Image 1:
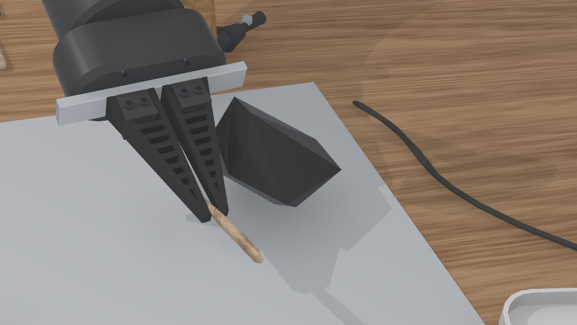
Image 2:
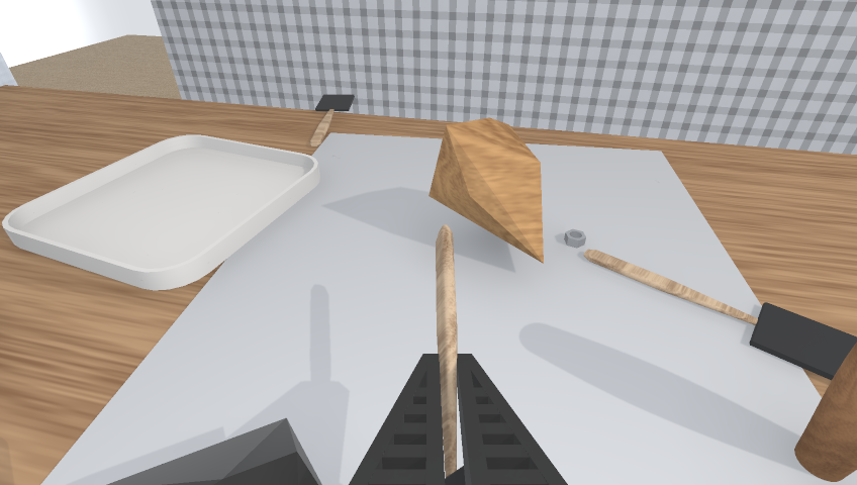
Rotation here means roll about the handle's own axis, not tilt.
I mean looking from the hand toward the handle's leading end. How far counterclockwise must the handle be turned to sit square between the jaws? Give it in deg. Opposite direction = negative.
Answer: 20

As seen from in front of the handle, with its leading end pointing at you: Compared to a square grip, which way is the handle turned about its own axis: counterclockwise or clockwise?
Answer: counterclockwise

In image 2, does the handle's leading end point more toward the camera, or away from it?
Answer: away
